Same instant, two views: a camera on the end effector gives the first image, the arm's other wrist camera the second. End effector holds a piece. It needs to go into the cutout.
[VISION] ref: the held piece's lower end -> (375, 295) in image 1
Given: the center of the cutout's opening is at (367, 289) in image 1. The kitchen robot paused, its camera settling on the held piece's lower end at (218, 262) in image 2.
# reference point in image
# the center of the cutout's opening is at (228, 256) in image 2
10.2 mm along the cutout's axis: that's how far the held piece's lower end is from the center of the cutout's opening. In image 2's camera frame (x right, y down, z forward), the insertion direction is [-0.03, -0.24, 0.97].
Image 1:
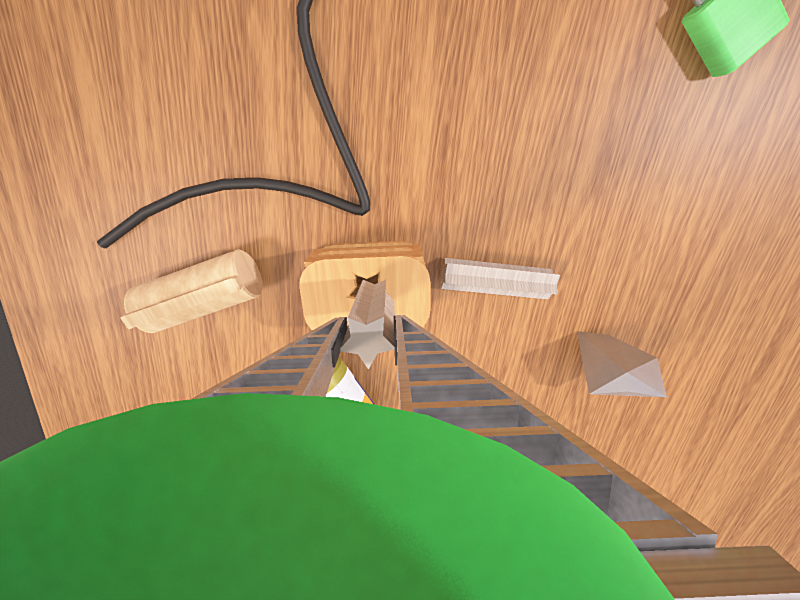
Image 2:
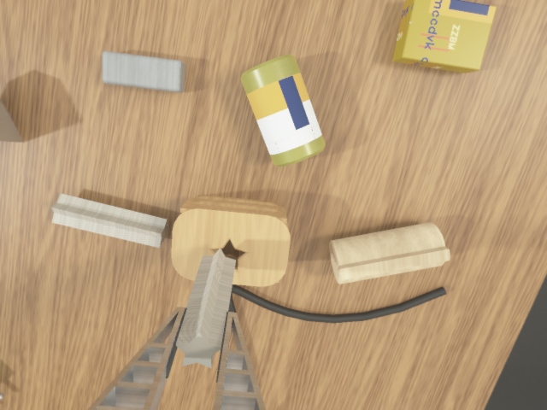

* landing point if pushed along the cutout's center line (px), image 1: (375, 288)
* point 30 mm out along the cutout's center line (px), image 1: (364, 310)
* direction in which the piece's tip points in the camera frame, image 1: [-0.03, -0.23, 0.97]
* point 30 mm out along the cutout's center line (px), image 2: (223, 276)
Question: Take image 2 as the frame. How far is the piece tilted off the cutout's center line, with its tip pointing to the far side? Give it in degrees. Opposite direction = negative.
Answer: -8
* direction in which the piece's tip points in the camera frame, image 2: [-0.01, -0.38, 0.93]
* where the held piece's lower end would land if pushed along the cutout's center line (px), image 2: (220, 256)
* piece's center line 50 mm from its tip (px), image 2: (206, 316)
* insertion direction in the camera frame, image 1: [-0.03, -0.37, 0.93]
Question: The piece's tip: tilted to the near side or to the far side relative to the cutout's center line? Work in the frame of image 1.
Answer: far side
